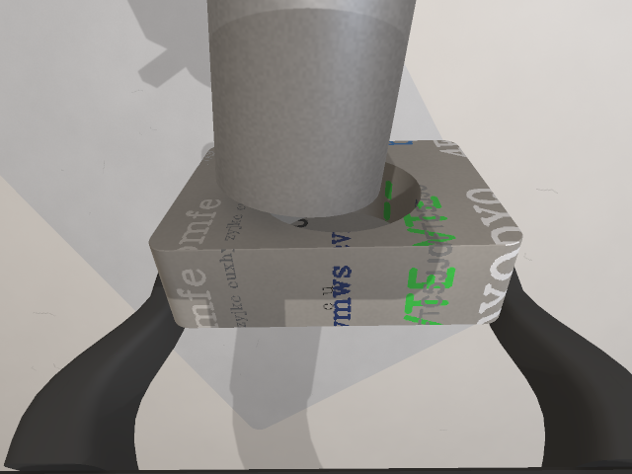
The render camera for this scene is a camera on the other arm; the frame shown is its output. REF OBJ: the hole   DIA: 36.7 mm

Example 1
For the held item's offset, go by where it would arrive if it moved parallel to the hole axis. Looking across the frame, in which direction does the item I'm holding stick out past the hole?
To the left.

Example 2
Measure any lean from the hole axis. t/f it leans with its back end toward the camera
false

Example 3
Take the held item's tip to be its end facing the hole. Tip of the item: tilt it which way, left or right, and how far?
7.3° to the right

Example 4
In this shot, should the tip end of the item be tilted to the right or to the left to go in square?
It should be tilted to the right.

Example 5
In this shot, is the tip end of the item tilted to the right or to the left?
It's tilted to the left.
